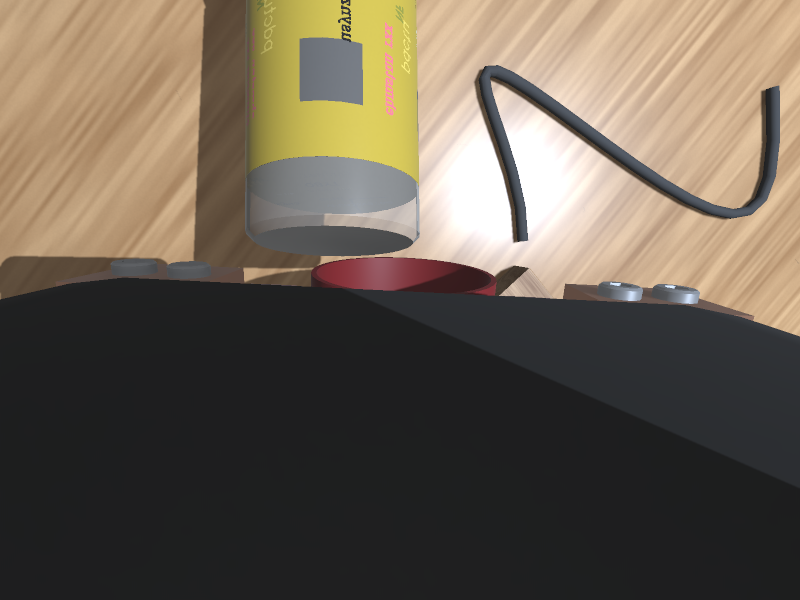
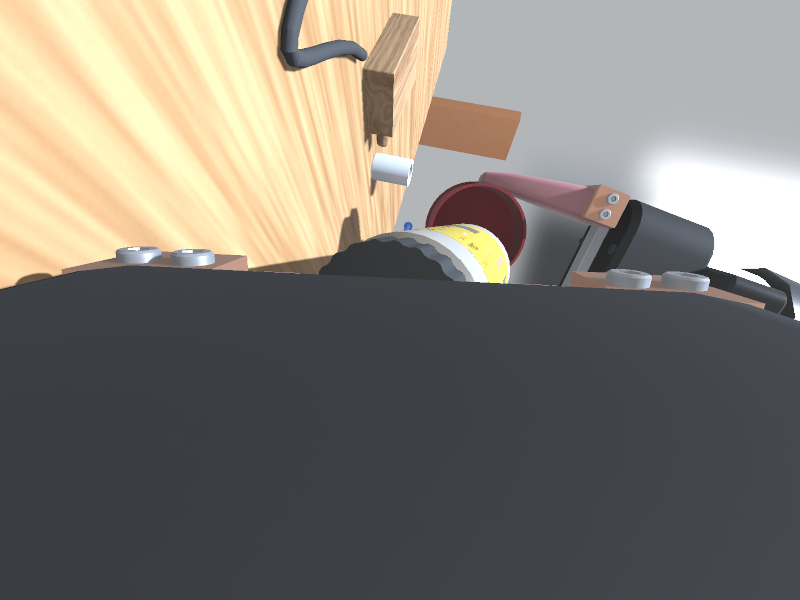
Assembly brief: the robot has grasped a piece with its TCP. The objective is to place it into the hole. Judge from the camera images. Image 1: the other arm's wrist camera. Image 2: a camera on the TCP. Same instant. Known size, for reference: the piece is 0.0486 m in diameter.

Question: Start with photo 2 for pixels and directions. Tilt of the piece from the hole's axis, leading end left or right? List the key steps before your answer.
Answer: Leading end at (463, 269)
30 mm back along its center line: (451, 277)
If it were straight, that would be at (472, 281)
The difference has a component of 20.2 px left
At about 2.15 px/mm, that's 20.2 / 2.15 = 9.4 mm
Its tail end leans asin(9.4 / 30) = 18° that way, so its leading end points right
=> Right

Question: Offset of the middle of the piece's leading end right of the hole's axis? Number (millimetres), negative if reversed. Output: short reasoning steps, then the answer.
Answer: Leading end at (463, 269), hole at (477, 233)
Gap along the axis ≈ 7.2 mm
Pushed straight in, it lands at (462, 266)
Its miss has a component of 14.0 px left
Scale that way ≈ 1.82 px/mm
Offset = 14.0 / 1.82 = 7.7 mm
=> -7.7

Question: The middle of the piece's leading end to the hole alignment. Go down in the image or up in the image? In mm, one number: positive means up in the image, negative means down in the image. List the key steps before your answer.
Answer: Leading end at (463, 269), hole at (477, 233)
Gap along the axis ≈ 7.2 mm
Pushed straight in, it lands at (462, 266)
Its miss has a component of 33.4 px down in the image
Scale that way ≈ 1.81 px/mm
Offset = 33.4 / 1.81 = 18.5 mm
=> 18.5

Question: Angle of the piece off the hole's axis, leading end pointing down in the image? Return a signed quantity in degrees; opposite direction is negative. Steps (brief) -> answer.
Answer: Leading end at (463, 269)
30 mm back along its center line: (451, 277)
If it were straight, that would be at (472, 281)
The difference has a component of 3.1 px up in the image
At about 2.1 px/mm, that's 3.1 / 2.1 = 1.5 mm
Its tail end leans asin(1.5 / 30) = 3° that way, so its leading end points down in the image
=> 3

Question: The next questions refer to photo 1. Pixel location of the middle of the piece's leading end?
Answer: (335, 244)

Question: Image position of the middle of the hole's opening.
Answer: (403, 272)

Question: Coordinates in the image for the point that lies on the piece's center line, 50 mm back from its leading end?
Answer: (334, 75)

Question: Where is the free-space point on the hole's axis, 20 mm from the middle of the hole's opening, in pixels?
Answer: (407, 201)

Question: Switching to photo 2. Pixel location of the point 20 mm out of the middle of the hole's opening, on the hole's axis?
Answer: (484, 237)

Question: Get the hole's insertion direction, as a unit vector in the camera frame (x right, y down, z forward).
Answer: [0.03, -0.27, 0.96]

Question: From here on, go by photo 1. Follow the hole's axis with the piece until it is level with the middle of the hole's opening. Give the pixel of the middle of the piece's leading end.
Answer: (336, 268)

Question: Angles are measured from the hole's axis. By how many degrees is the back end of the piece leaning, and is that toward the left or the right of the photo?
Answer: 2°, toward the left.

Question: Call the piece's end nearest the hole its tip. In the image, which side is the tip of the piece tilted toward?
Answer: Right
